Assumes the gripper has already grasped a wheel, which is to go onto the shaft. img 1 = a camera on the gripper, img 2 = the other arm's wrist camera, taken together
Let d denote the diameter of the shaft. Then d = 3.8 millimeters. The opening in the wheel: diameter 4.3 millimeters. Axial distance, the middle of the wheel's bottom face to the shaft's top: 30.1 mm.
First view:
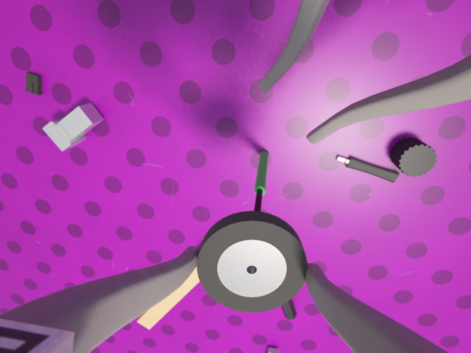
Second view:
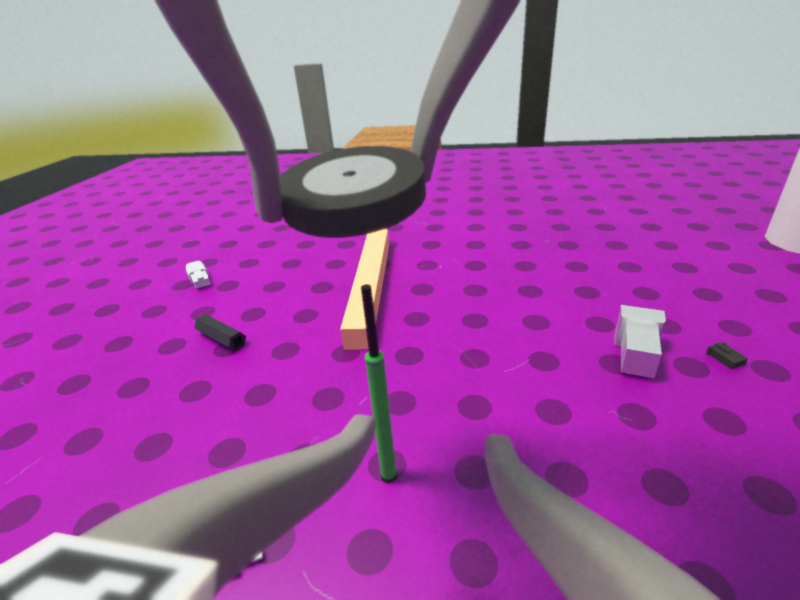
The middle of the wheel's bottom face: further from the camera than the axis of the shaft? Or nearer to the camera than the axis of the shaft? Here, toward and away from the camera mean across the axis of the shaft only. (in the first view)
further
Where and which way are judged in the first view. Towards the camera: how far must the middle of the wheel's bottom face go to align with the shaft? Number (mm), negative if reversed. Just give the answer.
1.2
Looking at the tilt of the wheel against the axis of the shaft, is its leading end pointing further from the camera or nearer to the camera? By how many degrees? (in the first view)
5° further
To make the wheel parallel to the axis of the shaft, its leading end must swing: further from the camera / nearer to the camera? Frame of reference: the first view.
nearer
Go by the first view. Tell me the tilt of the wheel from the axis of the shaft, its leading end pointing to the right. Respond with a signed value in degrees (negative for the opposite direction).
-6
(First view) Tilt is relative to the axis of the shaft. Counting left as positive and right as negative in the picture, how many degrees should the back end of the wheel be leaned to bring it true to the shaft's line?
6°
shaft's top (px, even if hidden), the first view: [256, 216]
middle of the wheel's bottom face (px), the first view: [251, 256]
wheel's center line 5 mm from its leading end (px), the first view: [251, 263]
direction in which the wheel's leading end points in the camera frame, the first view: [0.03, -0.34, 0.94]
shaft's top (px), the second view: [365, 286]
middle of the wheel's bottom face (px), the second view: [354, 201]
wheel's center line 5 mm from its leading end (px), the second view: [351, 186]
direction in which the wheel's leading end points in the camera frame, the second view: [0.11, 0.78, 0.62]
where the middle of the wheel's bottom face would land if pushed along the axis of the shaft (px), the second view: [365, 285]
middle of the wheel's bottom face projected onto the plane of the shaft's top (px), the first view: [255, 218]
